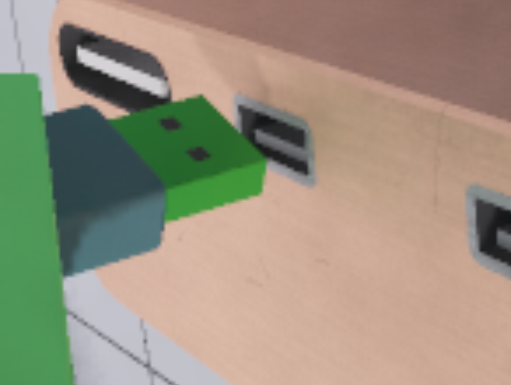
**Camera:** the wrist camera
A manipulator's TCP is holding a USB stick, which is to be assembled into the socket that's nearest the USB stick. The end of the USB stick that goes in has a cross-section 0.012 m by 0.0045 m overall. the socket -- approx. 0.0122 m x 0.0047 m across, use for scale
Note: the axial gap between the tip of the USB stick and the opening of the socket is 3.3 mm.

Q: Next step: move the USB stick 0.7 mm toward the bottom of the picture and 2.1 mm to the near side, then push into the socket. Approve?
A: Not yet. Tilt the USB stick's tail end 2° to the far side, pivoting on its tip. Twist it 22° counterclockwise, as seen from its tail end. Then make that move, and slide it straight in.
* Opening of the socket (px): (272, 139)
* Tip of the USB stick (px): (232, 142)
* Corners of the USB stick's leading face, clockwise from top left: (202, 92), (269, 158), (263, 195), (198, 128)
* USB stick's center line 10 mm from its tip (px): (143, 168)
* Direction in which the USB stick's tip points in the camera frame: [0.92, -0.24, 0.29]
